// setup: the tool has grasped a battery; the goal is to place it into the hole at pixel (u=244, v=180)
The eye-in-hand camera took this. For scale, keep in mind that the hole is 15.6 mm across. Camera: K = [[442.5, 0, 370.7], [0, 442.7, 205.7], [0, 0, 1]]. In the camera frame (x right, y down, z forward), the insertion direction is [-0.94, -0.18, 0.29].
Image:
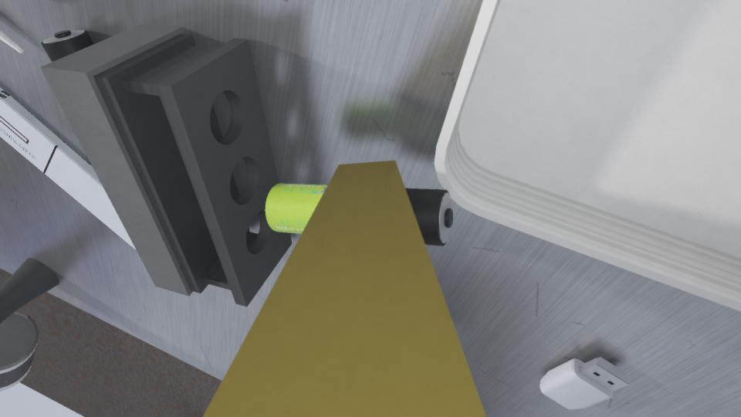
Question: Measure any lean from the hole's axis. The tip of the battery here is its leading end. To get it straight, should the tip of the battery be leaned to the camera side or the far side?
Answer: Lean it 6° to the camera side.
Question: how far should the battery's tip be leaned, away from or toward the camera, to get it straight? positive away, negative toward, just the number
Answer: -6°
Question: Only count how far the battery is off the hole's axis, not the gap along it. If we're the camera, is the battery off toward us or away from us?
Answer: toward us
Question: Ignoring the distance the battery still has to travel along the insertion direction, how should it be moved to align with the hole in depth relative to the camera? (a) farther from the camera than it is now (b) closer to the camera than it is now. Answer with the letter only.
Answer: a
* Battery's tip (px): (279, 207)
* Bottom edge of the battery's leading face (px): (276, 231)
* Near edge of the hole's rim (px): (230, 177)
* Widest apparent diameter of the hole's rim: 48 px
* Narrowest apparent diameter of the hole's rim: 28 px
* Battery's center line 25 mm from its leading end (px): (355, 212)
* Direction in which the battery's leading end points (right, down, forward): [-0.92, -0.05, 0.38]
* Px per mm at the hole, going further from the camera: 1.8
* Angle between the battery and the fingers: 70°
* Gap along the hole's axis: 17.1 mm
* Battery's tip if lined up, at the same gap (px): (292, 190)
